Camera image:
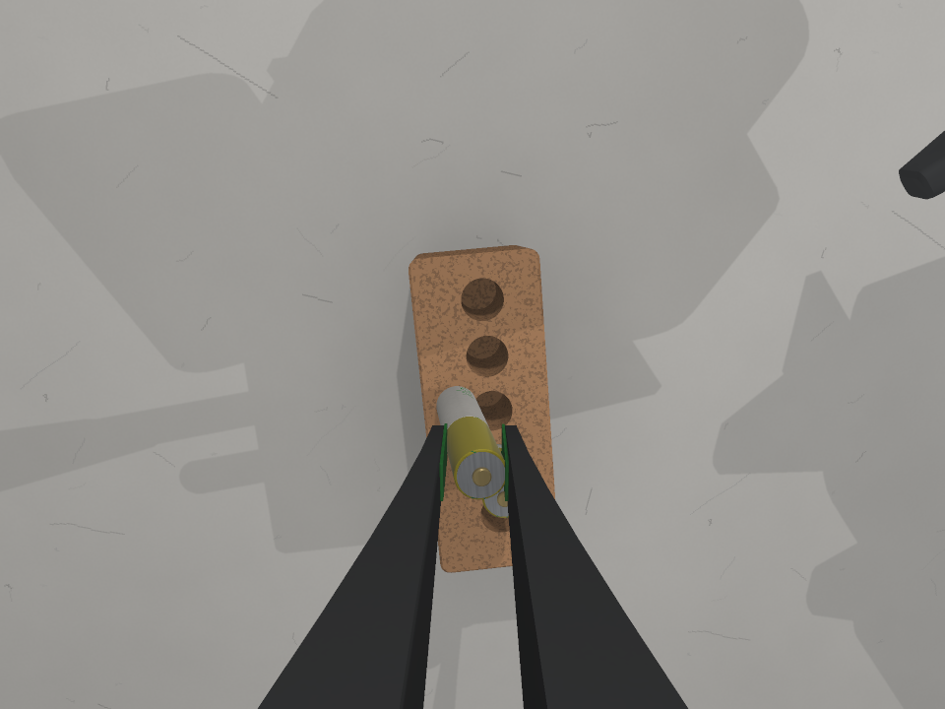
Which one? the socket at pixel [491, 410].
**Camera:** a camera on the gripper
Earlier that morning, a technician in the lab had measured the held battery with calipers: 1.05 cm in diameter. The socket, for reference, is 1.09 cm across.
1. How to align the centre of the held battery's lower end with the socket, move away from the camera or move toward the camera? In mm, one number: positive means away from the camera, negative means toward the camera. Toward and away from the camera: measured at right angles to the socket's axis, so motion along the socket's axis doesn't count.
3.7
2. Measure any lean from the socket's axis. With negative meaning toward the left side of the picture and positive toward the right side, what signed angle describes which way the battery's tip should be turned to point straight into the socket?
+4°
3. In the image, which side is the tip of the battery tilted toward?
Left
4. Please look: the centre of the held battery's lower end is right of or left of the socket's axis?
left
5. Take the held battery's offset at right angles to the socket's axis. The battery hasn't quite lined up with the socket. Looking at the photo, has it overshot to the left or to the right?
It has overshot to the left.
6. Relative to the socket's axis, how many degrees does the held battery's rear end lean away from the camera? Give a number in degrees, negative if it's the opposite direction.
2
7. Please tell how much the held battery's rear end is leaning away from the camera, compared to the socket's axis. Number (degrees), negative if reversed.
2
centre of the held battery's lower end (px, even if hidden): (456, 405)
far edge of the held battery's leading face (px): (459, 422)
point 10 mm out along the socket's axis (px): (495, 422)
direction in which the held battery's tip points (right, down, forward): [-0.13, -0.23, 0.96]
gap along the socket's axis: 0.8 mm
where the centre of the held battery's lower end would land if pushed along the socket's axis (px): (456, 404)
